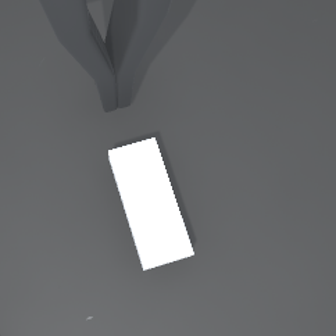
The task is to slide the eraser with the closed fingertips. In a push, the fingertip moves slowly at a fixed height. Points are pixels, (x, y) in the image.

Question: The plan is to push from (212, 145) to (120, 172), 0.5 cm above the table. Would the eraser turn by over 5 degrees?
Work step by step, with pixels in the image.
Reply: In the image, it goes mostly left.
The center of mass is at (149, 204).
The push's line passes above the center of mass.
Pushing left, above the center of mass, turns it counterclockwise.
Answer: Yes
